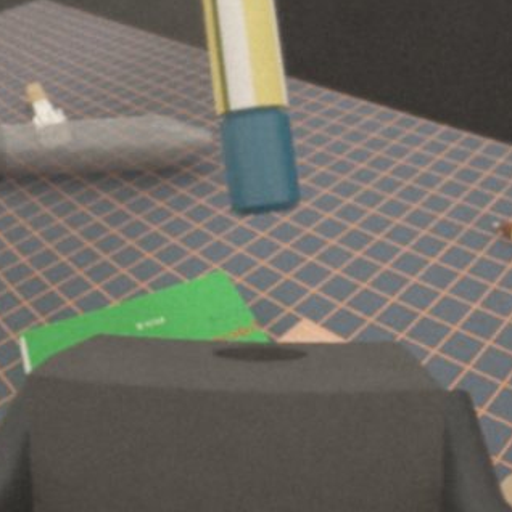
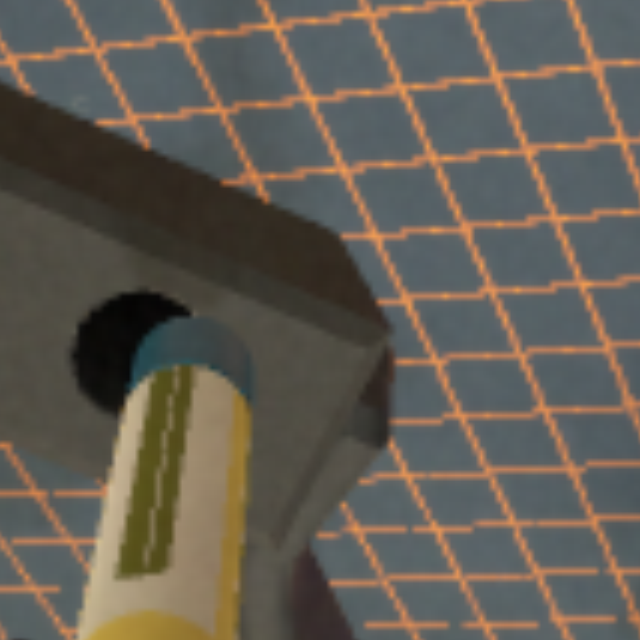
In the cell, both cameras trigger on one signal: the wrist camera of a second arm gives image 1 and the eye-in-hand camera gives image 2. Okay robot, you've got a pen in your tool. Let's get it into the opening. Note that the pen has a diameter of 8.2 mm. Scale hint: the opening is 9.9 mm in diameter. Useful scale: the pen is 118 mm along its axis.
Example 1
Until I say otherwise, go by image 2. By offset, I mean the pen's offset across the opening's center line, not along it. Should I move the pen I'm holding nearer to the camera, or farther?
I should move it farther.
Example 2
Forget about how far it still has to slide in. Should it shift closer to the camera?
No
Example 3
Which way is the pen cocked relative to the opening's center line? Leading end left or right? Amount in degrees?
Right, 8.0 degrees
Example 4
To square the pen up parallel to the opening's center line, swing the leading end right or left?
Left
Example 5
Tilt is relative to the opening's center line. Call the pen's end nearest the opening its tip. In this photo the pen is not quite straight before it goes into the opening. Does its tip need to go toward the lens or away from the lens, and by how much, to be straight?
Toward the lens, 4.1°
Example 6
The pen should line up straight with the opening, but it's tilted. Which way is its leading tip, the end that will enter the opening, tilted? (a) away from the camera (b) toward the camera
a
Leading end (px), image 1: [267, 213]
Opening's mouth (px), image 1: [261, 352]
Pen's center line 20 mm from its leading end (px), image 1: [243, 43]
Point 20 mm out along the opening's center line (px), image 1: [262, 167]
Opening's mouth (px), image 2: [139, 355]
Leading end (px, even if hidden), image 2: [194, 369]
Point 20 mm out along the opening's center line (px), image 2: [166, 455]
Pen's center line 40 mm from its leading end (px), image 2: [163, 600]
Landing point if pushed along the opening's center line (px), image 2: [171, 299]
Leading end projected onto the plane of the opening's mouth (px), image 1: [266, 345]
